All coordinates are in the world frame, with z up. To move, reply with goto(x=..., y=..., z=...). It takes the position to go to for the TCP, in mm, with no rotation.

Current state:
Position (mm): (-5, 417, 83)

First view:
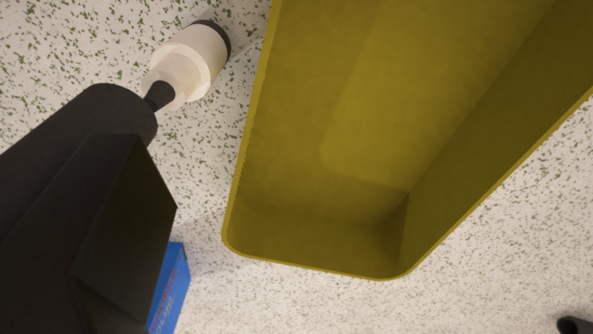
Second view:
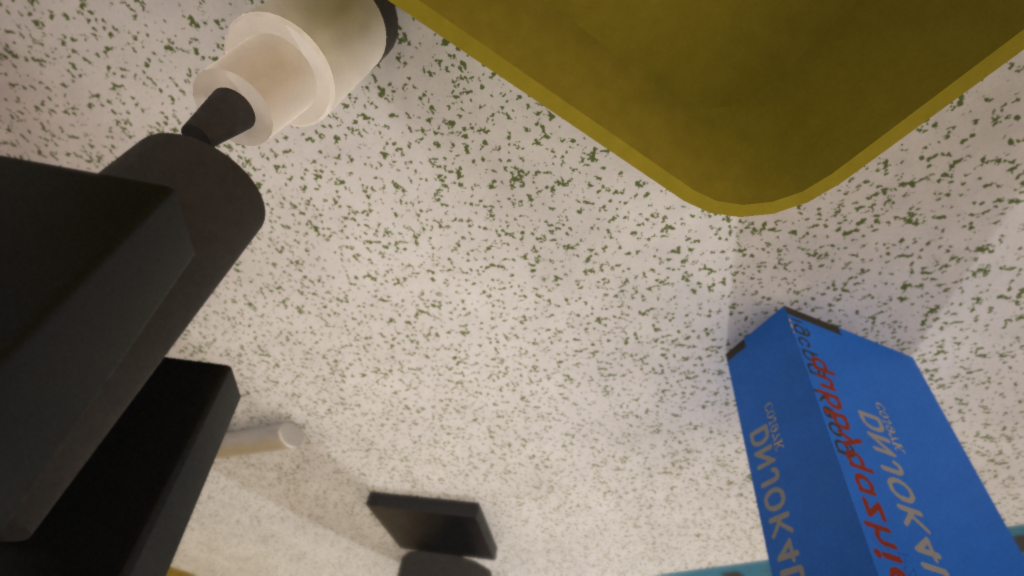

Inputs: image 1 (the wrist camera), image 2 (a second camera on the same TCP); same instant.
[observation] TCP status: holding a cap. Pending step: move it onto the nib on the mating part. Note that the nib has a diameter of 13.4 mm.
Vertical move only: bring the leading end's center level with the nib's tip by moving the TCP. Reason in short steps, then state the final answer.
Now at (-5, 417, 83)
Move by (0, 0, -3)
x: -5 + 0 = -5
y: 417 + 0 = 417
z: 83 - 3 = 80
Final answer: goto(x=-5, y=417, z=80)
